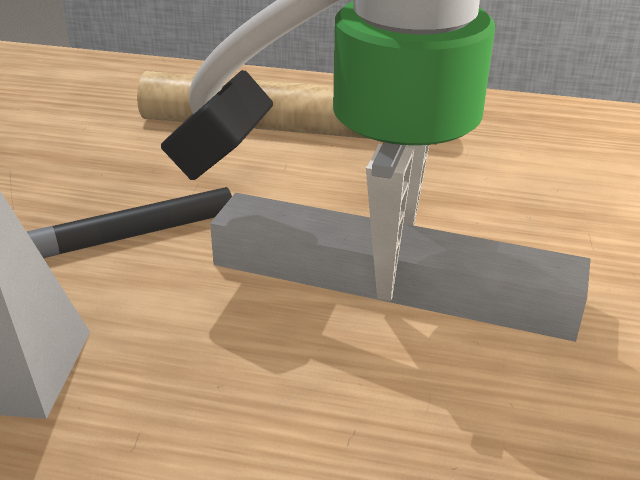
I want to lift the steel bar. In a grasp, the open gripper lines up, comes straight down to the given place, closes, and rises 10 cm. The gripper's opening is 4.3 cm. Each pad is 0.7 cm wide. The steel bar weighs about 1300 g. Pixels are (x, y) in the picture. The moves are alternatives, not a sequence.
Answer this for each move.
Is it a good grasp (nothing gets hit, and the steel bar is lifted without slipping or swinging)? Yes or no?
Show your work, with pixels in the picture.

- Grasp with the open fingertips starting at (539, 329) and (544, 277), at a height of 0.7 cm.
Way in: clear.
The fingers overlap it by 2.0 cm from their tips.
Width at the pads: 3.2 cm
Once gripped, the pads press on it head-on.
Weight: about 1300 g
Center of mass: (393, 261), 7.6 cm horizontally from the middle of where it's gripped
That's more twist than the pads can resist.
Answer: No

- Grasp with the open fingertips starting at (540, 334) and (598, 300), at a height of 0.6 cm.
Way in: clear.
The fingers overlap it by 2.1 cm from their tips.
They meet a corner or a slope.
That's too steep for friction to hold.
Answer: No

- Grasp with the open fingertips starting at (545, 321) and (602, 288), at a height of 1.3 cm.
Way in: clear.
The fingers overlap it by 1.4 cm from their tips.
They meet a corner or a slope.
That's too steep for friction to hold.
Answer: No
